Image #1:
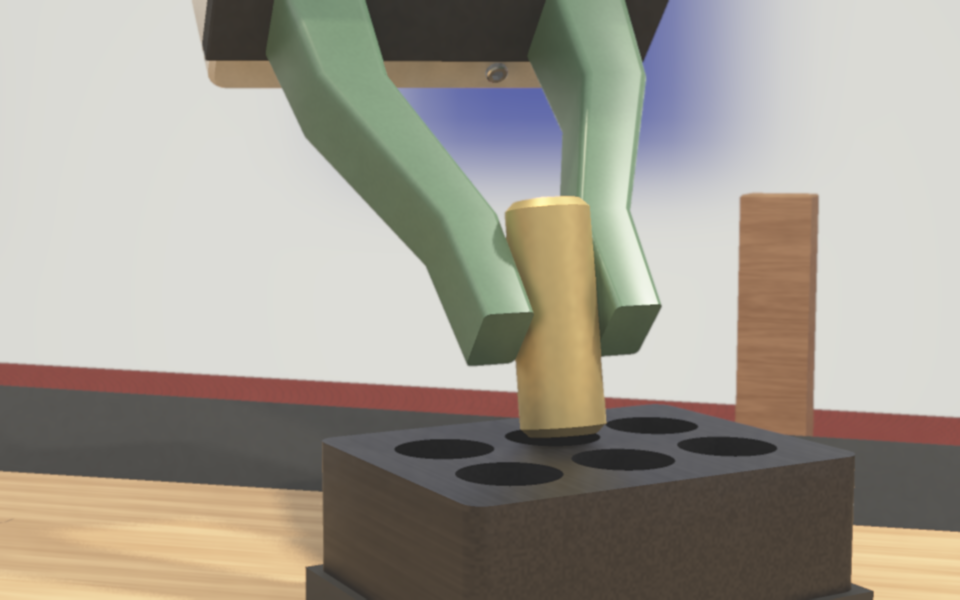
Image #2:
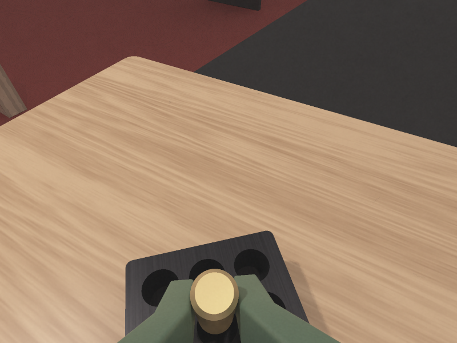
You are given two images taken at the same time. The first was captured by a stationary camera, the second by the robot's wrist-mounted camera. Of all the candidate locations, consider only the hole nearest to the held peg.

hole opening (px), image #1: [552, 436]
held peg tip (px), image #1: [563, 434]
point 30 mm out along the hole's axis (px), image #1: [553, 267]
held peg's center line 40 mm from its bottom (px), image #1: [546, 207]
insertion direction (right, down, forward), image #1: [0.00, 0.99, 0.10]
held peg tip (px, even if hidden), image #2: [215, 314]
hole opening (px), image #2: [217, 325]
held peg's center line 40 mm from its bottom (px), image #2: [214, 293]
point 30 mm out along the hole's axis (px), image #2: [214, 297]
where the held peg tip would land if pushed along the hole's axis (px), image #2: [215, 315]
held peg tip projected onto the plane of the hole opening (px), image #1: [563, 440]
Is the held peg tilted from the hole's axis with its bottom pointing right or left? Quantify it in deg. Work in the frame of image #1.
right, 5°
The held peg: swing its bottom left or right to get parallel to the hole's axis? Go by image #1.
left
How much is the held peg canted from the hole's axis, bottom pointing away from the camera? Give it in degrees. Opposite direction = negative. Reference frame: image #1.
-8
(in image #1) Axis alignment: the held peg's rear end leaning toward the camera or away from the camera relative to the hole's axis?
away
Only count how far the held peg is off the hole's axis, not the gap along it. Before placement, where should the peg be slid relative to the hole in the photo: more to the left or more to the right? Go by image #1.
It should be slid more to the left.
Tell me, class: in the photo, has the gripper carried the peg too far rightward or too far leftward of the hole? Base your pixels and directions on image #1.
It has carried it too far rightward.
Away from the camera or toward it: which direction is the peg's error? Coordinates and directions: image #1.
Toward the camera.
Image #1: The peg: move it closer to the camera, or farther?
Farther
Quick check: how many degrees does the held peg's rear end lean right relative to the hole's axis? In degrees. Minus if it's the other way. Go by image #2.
1
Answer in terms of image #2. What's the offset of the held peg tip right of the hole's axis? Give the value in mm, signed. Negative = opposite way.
-0.2
